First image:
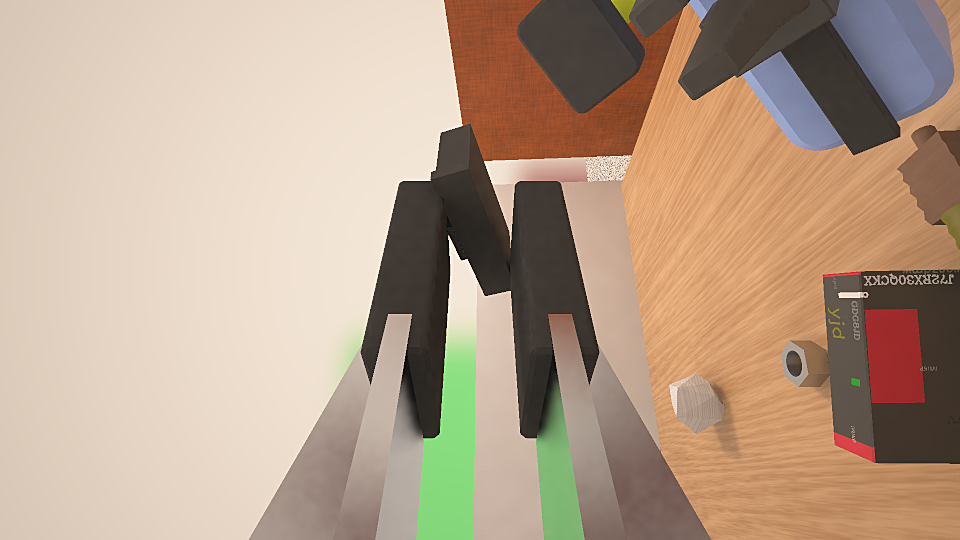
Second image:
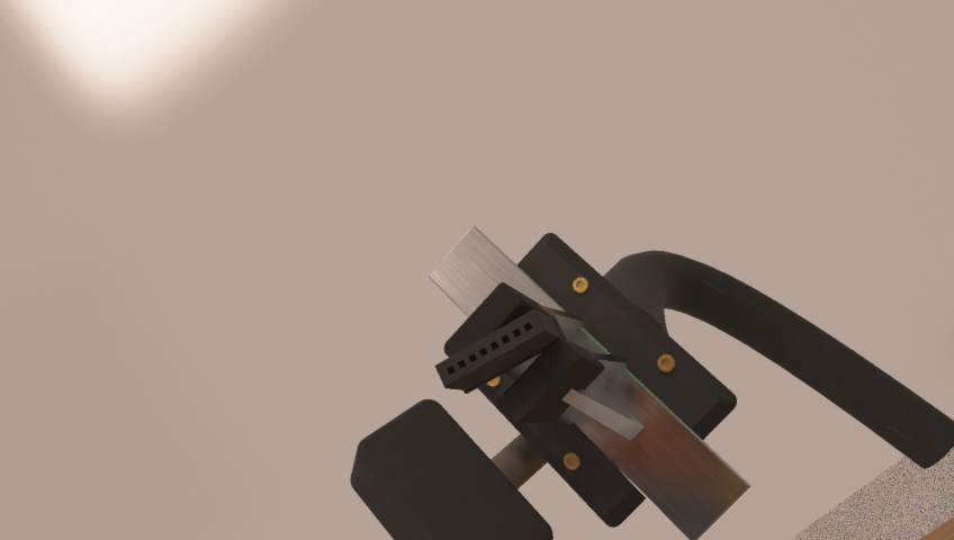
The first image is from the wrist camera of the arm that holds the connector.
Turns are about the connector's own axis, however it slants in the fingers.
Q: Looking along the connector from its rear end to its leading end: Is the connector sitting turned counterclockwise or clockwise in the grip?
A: counterclockwise

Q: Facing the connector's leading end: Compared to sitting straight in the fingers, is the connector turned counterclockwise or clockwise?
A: clockwise

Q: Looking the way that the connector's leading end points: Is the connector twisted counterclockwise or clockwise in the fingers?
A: counterclockwise
